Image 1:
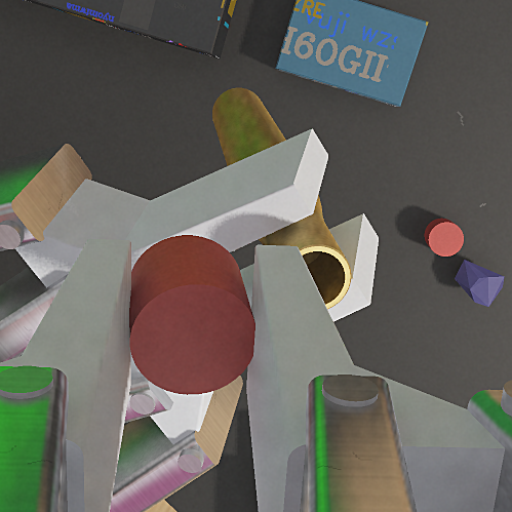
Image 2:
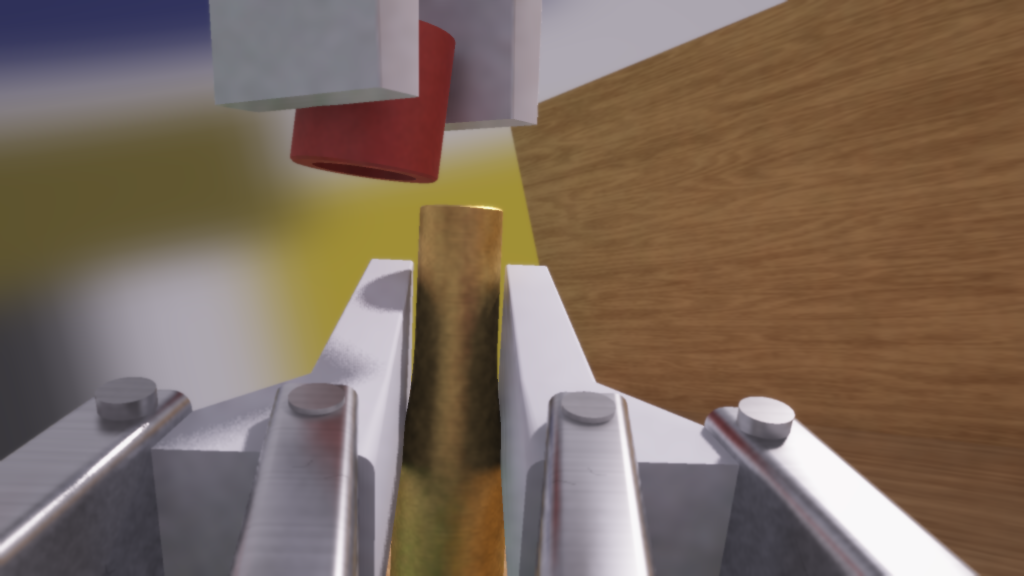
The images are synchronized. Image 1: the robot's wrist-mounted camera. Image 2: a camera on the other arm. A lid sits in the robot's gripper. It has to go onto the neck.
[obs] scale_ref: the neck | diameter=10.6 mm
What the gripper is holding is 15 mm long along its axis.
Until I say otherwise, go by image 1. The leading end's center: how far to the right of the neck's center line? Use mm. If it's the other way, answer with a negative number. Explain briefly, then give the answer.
Leading end at (185, 286), neck at (315, 279)
Gap along the axis ≈ 2.3 mm
Pushed straight on, it lands at (185, 280)
Its miss has a component of 126.0 px to the left
Scale that way ≈ 7.0 px/mm
Offset = 126.0 / 7.0 = 18.0 mm
Final answer: -18.0

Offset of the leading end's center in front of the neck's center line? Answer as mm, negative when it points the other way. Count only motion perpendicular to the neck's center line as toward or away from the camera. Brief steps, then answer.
Image 1: leading end at (185, 286), neck at (315, 279)
Image 2: leading end at (364, 171), neck at (461, 208)
Let g be the gap along the axis, d the offset away from image 1's camera, and s the offset to the right in image 1
s ≈ -18.0 mm
In image 1 it looks -6.8 mm out along the axis: 0.41 g + 0.9 d + 0.16 s = -6.8
In image 2 it looks 3.4 mm out along the axis: 1.0 g + 0.02 d - 0.07 s = 3.4
Solving: g = 2.2 mm, d = -5.4 mm
Final answer: +5.4

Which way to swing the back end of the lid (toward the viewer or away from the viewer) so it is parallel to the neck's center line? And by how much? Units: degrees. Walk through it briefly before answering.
If it were straight, the lid would be seen about 22° from end-on
It's seen about 27° from end-on
Its back end leans 27 - 22 = 5° away from the viewer, so its leading end points toward the viewer
Final answer: toward, 5°
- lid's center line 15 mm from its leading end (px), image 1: (194, 340)
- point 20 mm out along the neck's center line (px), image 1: (344, 340)
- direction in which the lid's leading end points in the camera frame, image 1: [-0.14, -0.44, 0.89]
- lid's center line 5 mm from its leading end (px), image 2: (370, 125)
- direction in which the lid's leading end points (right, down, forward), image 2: [-0.13, 0.99, 0.03]
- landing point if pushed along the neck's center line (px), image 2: (363, 193)
